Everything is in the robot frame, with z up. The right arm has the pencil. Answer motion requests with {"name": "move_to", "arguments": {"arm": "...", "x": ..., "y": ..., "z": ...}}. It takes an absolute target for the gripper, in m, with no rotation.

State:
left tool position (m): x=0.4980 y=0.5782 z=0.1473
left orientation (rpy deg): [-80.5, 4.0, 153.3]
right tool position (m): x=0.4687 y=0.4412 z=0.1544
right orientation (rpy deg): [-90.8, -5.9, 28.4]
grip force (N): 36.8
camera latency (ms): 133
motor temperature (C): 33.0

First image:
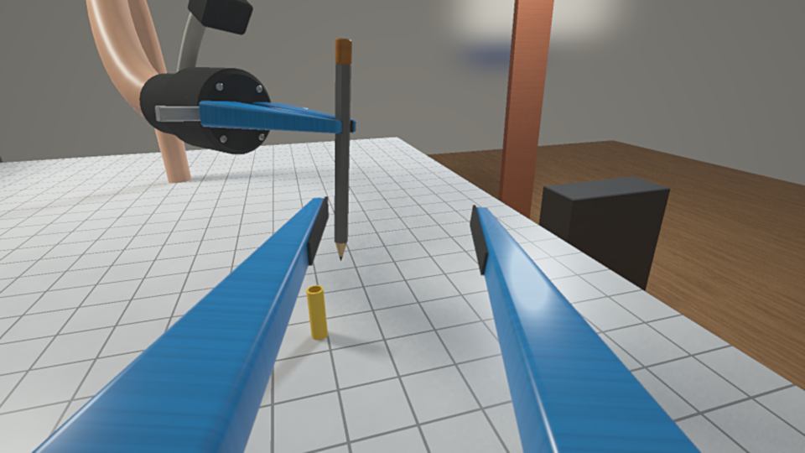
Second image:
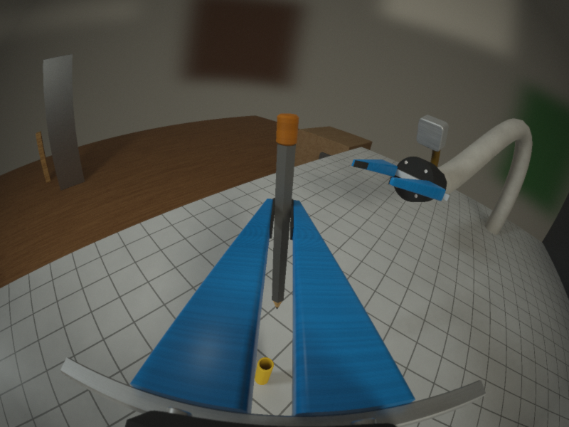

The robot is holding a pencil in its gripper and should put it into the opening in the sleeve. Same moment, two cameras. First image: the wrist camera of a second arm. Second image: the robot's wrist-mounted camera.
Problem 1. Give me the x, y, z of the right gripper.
x=0.4687 y=0.4412 z=0.1544
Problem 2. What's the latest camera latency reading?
133 ms
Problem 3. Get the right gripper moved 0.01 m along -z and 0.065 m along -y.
{"name": "move_to", "arguments": {"arm": "right", "x": 0.4687, "y": 0.3762, "z": 0.1444}}
